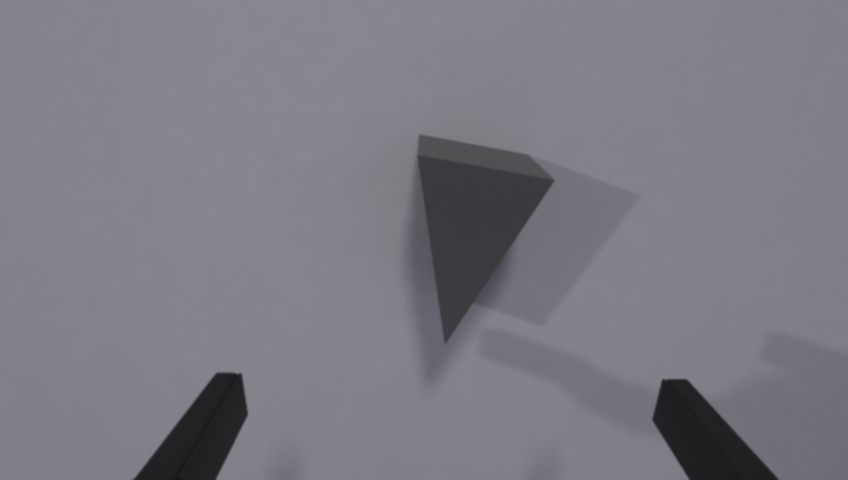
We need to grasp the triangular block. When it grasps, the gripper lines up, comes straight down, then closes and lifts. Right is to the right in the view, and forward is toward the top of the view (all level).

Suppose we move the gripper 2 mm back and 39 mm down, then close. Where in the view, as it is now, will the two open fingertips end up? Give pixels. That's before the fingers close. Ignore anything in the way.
(293, 310) and (592, 314)

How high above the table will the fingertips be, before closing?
17 mm

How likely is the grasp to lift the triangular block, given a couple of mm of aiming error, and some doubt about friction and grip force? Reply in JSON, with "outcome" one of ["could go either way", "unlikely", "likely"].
{"outcome": "likely"}
